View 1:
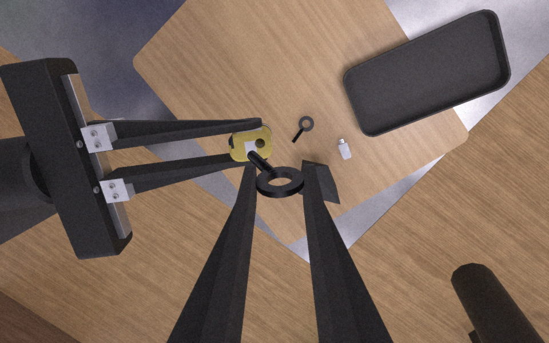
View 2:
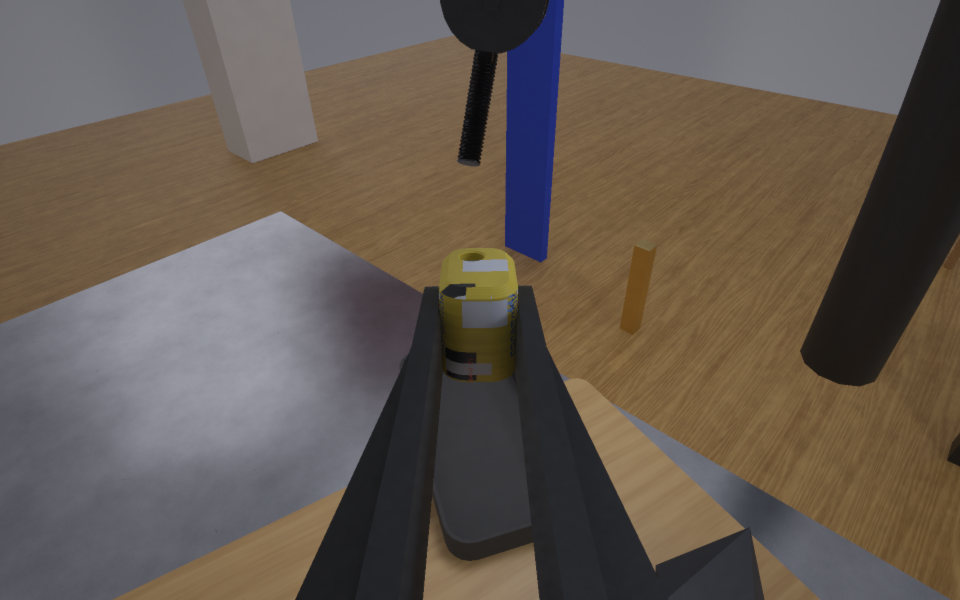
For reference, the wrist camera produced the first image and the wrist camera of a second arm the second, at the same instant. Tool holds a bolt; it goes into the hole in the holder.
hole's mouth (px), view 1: (259, 143)
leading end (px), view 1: (251, 155)
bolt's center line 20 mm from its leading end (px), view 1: (266, 168)
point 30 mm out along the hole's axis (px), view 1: (257, 157)
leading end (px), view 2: (468, 163)
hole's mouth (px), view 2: (471, 255)
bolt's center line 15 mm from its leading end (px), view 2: (478, 102)
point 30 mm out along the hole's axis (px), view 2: (470, 143)
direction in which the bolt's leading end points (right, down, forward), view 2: [-0.16, 0.99, 0.03]
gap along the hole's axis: 26 mm
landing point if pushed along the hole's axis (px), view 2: (470, 261)
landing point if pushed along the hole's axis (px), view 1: (254, 143)

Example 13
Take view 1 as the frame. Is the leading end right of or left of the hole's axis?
left

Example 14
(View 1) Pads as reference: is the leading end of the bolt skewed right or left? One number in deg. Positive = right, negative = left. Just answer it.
-27

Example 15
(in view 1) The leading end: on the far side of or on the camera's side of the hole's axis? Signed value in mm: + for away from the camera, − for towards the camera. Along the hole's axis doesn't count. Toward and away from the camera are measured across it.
1

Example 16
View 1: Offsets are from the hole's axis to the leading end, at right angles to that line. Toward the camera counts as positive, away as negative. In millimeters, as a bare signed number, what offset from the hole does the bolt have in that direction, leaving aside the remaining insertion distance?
-1

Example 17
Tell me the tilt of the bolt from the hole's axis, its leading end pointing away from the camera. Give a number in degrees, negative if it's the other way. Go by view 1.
0

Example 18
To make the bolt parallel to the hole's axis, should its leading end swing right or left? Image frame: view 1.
right

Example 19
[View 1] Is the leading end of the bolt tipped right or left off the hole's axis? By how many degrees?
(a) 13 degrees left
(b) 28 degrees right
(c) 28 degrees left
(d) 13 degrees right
c

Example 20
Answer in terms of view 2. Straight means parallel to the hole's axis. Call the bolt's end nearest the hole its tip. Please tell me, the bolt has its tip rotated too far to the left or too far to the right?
Too far to the left.

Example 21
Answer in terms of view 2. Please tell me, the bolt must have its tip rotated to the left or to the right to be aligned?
To the right.

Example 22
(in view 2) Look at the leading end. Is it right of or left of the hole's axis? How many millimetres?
0 mm
